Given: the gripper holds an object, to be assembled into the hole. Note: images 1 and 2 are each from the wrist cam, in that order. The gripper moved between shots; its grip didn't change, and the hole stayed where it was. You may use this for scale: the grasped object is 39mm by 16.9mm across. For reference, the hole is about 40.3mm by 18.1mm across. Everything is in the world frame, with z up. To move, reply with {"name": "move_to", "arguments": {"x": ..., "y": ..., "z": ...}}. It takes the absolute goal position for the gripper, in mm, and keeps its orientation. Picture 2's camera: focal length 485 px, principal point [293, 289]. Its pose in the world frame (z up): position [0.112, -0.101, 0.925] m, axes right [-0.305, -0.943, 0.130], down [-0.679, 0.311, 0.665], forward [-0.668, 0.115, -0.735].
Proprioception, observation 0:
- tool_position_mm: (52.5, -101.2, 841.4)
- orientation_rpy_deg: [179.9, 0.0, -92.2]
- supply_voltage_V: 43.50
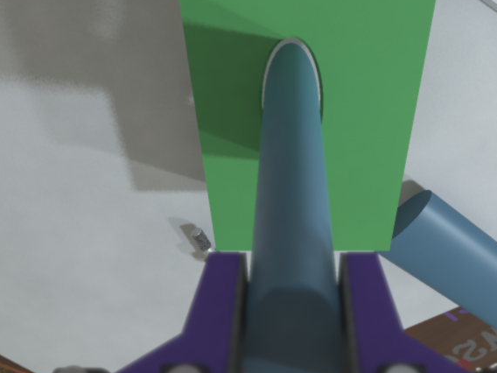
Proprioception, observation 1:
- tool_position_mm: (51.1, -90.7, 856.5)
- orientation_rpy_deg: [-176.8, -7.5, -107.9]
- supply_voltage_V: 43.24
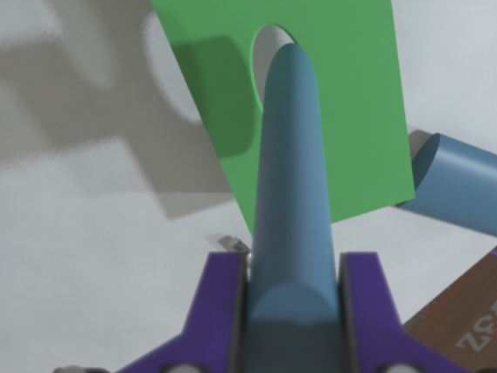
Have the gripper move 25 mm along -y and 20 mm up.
{"name": "move_to", "arguments": {"x": 51.1, "y": -115.7, "z": 876.5}}

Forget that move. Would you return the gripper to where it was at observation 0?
{"name": "move_to", "arguments": {"x": 52.5, "y": -101.2, "z": 841.4}}
